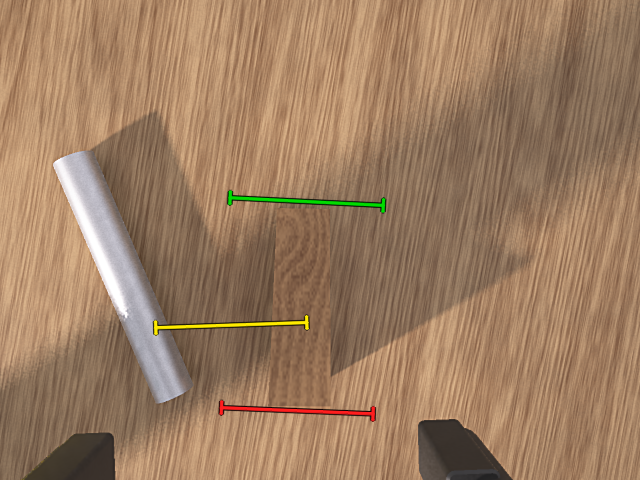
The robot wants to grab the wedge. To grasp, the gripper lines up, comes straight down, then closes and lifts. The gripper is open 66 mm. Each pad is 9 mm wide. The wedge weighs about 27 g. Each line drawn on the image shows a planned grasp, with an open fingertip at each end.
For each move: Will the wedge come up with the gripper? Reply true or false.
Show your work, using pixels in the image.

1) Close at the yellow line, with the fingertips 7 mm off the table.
Open fingertips: (155, 327) and (306, 322)
Way in: a finger hits the wedge at (311, 347).
Answer: false
